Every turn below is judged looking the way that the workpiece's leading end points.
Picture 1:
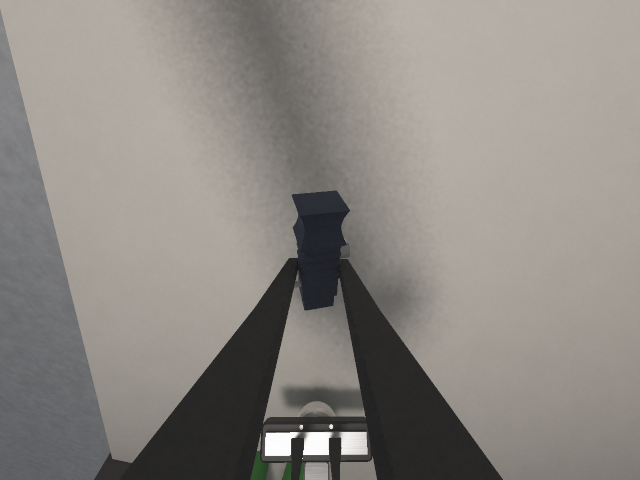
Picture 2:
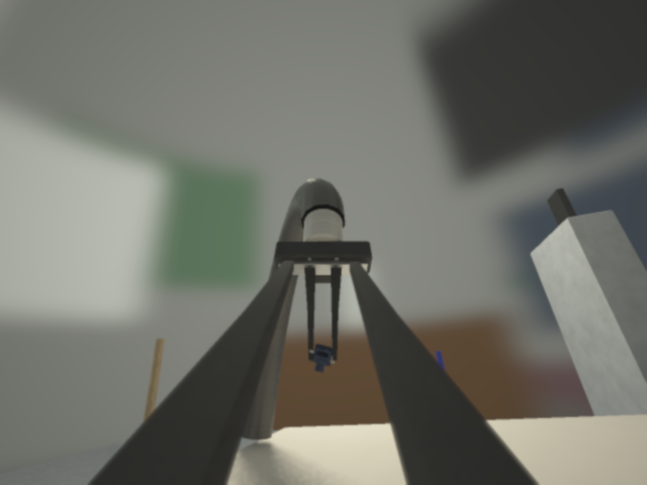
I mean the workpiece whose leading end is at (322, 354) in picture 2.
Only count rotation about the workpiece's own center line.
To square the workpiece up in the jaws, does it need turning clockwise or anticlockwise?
clockwise
